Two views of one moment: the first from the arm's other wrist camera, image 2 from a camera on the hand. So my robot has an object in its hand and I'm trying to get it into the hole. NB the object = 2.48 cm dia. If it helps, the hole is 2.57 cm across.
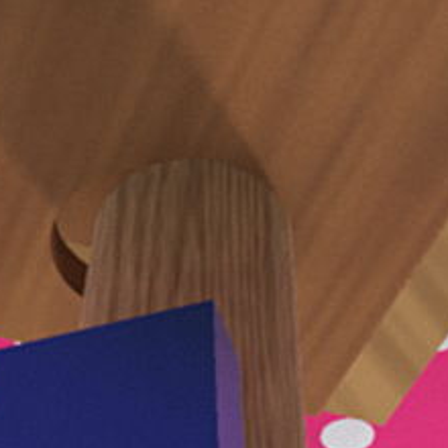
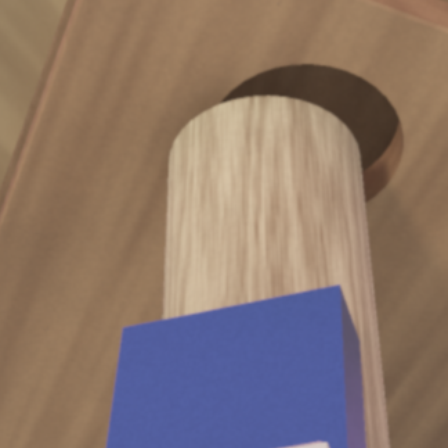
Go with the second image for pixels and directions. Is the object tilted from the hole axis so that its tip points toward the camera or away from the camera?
Toward

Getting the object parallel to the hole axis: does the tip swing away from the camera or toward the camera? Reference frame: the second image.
Away

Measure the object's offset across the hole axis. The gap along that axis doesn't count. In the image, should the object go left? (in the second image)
No

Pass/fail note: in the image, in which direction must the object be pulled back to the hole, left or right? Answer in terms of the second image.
Right

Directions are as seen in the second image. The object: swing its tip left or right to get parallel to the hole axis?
Right
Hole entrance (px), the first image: (151, 246)
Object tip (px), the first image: (192, 244)
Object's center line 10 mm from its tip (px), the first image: (190, 292)
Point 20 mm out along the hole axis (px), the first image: (150, 362)
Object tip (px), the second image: (264, 165)
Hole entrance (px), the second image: (305, 145)
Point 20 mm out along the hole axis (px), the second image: (306, 250)
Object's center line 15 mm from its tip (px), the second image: (267, 255)
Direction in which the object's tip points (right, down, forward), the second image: [-0.03, -0.74, 0.67]
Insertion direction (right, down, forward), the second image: [0.00, -0.64, 0.77]
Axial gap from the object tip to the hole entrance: 1.9 mm
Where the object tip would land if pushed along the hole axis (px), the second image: (264, 156)
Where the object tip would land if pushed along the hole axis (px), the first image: (192, 234)

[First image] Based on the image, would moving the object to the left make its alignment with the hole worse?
No
